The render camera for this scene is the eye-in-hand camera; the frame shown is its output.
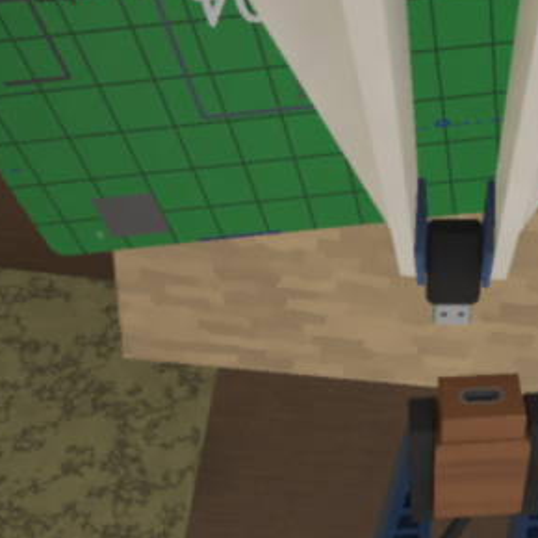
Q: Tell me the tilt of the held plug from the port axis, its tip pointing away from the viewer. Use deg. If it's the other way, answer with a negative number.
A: 0.0
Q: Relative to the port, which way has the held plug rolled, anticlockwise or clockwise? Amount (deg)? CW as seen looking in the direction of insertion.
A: 2.2 degrees clockwise
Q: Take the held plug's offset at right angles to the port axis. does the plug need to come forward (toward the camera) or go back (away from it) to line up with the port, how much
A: forward, 2 mm
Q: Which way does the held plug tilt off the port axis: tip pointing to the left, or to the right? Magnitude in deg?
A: 0.0 degrees
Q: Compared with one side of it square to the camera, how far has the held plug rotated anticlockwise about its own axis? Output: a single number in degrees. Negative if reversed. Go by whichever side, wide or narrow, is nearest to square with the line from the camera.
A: 3.9
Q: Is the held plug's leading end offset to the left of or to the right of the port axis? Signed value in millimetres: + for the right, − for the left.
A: -8
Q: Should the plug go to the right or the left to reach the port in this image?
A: The right
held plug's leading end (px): (451, 321)
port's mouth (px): (481, 395)
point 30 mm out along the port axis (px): (488, 300)
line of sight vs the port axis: 40.3 degrees
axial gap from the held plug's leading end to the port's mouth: 21 mm
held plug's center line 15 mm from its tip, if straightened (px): (453, 268)
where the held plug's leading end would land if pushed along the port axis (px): (449, 387)
